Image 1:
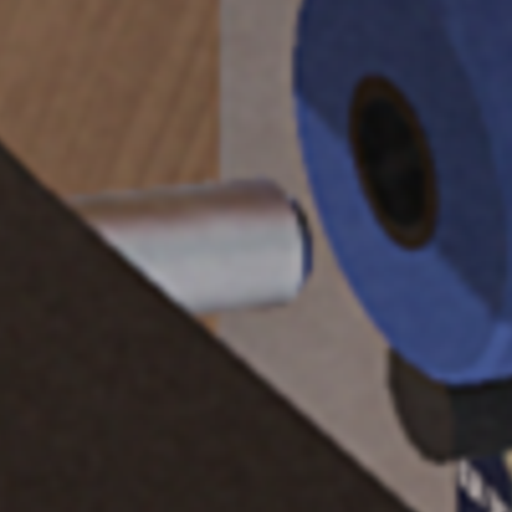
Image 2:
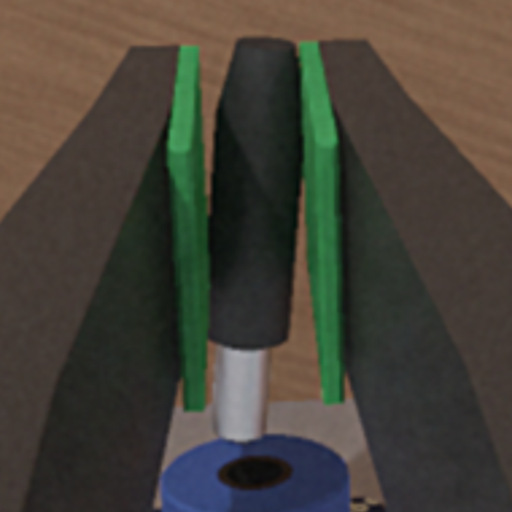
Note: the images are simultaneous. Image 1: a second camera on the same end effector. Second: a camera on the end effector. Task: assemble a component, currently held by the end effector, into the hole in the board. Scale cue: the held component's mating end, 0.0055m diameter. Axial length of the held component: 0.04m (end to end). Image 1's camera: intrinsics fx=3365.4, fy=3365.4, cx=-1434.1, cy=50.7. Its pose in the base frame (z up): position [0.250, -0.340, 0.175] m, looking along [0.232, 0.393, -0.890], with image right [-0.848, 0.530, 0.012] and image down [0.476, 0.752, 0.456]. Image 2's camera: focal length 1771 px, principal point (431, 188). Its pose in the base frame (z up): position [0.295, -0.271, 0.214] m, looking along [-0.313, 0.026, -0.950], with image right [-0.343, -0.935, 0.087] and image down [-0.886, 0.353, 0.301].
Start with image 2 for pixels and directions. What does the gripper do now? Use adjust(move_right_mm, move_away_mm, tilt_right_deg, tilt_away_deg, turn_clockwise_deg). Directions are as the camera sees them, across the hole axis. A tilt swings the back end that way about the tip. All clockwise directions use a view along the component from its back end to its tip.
adjust(1.5, 2.1, -6, 0, 0)
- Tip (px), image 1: (290, 240)
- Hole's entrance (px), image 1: (393, 162)
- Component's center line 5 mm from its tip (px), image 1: (170, 252)
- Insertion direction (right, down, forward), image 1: [0.98, -0.20, -0.09]
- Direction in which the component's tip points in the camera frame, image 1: [0.99, -0.10, -0.04]
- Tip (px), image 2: (238, 435)
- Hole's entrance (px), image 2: (254, 472)
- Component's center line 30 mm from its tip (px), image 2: (259, 145)
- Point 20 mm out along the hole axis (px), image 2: (246, 287)
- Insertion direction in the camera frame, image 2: [0.01, 0.95, 0.30]
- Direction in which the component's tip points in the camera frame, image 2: [-0.10, 0.95, 0.29]
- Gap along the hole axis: 5.2 mm
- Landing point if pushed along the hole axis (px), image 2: (240, 483)
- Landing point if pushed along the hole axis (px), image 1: (417, 216)
